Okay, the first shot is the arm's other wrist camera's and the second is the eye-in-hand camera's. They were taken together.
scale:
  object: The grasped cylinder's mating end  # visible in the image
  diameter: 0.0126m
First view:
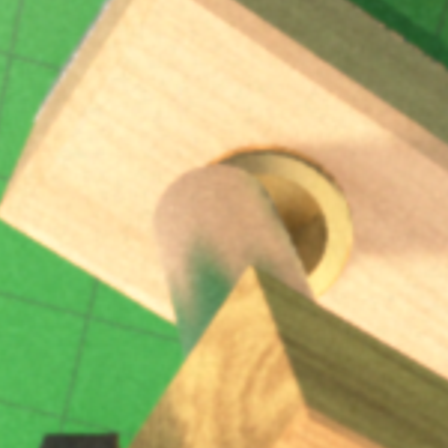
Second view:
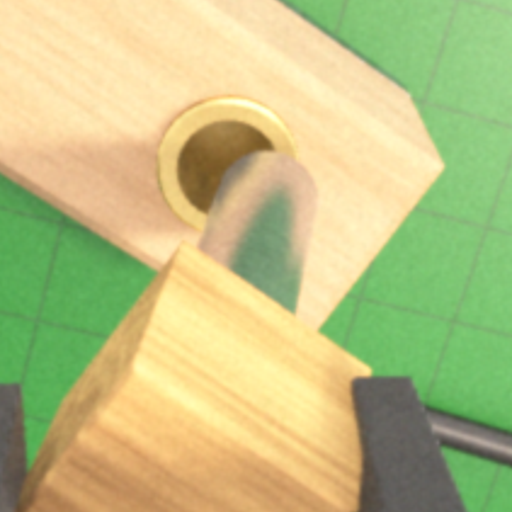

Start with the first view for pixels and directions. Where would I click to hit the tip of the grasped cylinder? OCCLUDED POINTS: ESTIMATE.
(213, 219)
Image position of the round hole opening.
(265, 234)
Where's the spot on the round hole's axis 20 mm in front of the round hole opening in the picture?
(261, 309)
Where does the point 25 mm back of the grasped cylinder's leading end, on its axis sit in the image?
(245, 310)
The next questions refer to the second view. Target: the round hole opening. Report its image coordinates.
(228, 170)
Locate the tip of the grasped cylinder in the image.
(269, 195)
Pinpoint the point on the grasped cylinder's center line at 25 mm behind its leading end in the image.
(247, 272)
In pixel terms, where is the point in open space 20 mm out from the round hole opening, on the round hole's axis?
(233, 226)
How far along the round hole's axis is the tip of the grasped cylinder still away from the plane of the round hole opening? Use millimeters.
2.2 mm
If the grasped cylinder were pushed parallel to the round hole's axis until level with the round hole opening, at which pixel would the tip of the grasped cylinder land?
(268, 189)
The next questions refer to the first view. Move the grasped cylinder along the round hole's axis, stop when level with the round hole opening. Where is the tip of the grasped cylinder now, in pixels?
(214, 212)
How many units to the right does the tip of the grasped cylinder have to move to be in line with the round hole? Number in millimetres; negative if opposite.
5.4
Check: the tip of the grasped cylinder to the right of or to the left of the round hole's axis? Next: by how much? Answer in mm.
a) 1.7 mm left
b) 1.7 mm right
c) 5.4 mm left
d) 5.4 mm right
c
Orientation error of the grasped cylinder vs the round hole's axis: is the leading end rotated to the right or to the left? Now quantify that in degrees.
9 degrees left
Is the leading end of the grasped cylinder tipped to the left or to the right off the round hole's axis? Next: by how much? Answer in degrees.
9 degrees left
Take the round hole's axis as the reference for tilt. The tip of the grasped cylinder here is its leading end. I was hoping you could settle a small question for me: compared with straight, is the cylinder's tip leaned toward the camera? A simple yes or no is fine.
No
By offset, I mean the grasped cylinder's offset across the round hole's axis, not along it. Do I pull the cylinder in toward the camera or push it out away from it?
Push it out away from the camera, 1.9 mm.
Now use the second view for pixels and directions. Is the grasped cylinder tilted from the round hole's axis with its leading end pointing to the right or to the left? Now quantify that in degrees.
9 degrees right
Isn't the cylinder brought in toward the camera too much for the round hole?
No
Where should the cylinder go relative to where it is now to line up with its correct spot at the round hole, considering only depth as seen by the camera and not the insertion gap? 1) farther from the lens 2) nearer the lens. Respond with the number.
2
